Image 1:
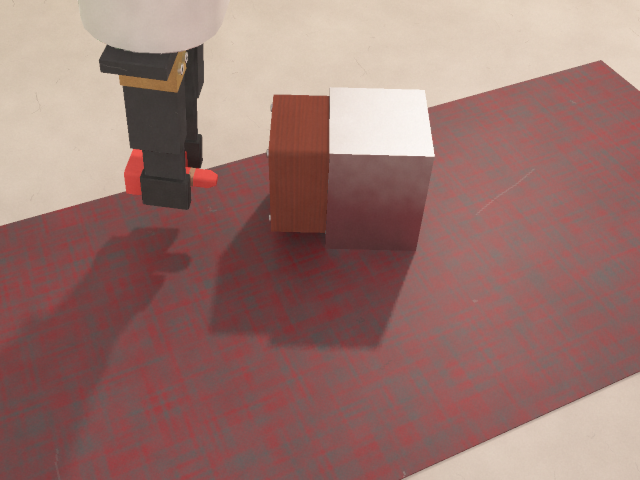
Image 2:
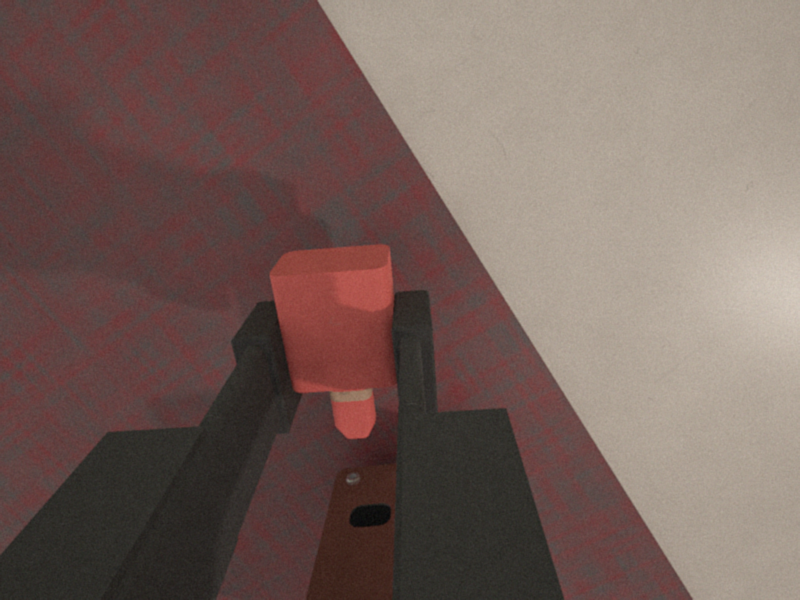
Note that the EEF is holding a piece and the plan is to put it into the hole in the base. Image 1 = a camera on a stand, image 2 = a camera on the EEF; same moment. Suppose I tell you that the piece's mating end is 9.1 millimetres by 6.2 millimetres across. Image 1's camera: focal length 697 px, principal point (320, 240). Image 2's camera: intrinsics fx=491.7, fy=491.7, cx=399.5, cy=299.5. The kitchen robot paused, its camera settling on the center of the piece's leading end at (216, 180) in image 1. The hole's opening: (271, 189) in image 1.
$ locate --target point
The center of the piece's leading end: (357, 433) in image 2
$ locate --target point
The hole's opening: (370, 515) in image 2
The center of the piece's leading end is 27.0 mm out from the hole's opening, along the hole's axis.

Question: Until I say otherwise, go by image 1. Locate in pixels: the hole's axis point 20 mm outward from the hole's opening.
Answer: (231, 188)

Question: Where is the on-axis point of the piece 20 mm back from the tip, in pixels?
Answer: (176, 174)

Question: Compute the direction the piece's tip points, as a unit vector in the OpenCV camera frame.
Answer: [0.99, 0.13, 0.03]

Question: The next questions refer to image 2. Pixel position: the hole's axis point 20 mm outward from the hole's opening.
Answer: (356, 449)

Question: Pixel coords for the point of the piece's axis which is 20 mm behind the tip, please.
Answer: (346, 358)

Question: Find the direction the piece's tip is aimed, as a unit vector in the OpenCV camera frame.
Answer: [0.08, 0.91, 0.40]

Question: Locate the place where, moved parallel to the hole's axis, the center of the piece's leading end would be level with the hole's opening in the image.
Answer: (376, 525)

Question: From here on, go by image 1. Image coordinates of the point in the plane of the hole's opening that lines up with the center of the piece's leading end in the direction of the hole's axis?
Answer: (271, 181)

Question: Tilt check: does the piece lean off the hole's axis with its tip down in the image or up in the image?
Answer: Down

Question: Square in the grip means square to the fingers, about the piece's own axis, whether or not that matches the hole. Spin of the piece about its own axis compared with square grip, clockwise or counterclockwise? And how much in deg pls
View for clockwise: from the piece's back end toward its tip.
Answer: 0 degrees

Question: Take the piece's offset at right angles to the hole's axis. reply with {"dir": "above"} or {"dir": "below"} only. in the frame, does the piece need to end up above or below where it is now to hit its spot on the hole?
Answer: {"dir": "below"}

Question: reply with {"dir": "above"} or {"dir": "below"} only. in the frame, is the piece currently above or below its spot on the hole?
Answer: {"dir": "above"}

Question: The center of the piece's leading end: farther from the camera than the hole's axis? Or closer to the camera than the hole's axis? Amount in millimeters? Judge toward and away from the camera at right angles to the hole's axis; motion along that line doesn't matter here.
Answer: 1.2 mm closer

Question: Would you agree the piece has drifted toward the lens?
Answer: Yes

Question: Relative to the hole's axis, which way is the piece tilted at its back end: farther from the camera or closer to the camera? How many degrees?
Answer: 0 degrees
